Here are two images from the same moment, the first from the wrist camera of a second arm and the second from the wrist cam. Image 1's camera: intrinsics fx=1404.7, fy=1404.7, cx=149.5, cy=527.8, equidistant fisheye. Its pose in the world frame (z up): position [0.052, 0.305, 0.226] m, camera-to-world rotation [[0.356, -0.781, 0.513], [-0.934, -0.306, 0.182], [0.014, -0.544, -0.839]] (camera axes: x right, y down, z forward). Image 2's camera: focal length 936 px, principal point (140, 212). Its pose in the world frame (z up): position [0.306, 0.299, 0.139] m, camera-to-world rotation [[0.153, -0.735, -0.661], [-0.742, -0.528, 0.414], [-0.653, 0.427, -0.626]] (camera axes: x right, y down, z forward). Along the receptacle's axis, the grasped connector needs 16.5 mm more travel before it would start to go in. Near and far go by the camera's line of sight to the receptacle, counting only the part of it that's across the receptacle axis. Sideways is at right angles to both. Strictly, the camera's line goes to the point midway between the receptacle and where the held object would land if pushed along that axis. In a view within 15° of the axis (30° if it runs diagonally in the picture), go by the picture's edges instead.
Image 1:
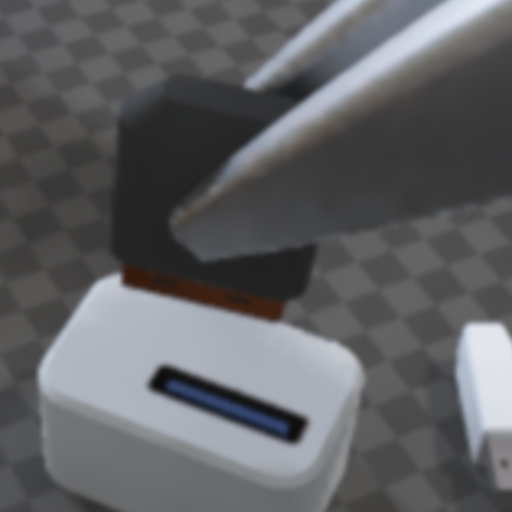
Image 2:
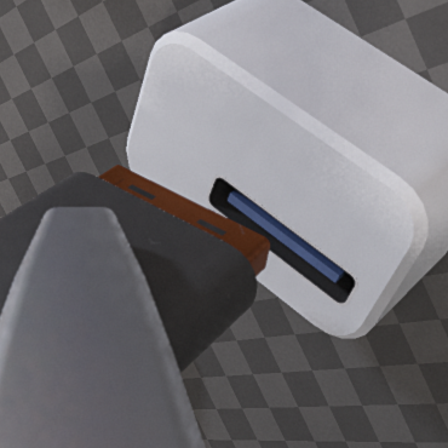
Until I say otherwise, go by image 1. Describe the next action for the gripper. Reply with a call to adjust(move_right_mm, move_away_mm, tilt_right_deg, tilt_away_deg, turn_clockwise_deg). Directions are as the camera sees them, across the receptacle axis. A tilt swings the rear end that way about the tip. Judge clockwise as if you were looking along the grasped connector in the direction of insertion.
adjust(5.9, -10.9, -4, -1, 11)
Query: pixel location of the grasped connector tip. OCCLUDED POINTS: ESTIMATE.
(203, 293)
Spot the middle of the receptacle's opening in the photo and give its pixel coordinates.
(227, 403)
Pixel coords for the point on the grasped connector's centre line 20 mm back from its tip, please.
(216, 211)
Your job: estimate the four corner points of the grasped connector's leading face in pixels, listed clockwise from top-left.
(127, 263), (287, 301), (280, 326), (118, 287)
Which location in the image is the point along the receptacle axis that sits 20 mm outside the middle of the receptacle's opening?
(234, 330)
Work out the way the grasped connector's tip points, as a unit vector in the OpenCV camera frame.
[-0.08, 0.55, 0.83]
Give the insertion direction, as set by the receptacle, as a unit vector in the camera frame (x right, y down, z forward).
[-0.01, 0.54, 0.84]
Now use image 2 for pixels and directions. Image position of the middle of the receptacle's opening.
(278, 239)
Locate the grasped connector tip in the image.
(187, 215)
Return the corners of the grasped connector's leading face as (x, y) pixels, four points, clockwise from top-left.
(115, 161), (272, 239), (265, 272), (112, 193)
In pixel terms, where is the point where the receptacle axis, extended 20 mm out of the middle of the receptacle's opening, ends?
(205, 297)
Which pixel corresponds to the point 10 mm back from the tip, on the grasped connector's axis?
(148, 244)
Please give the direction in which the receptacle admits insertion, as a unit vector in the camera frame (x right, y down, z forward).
[0.65, -0.43, 0.63]
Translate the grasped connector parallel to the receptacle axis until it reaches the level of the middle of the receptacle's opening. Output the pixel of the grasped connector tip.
(250, 172)
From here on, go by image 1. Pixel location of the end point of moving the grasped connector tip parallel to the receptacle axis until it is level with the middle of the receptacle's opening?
(199, 354)
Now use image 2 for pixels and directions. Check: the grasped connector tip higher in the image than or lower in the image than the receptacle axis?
higher
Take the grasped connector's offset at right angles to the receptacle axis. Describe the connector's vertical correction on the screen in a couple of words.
Move it down
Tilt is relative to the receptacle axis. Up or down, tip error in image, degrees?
Up 2.0°
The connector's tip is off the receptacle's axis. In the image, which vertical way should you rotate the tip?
Down
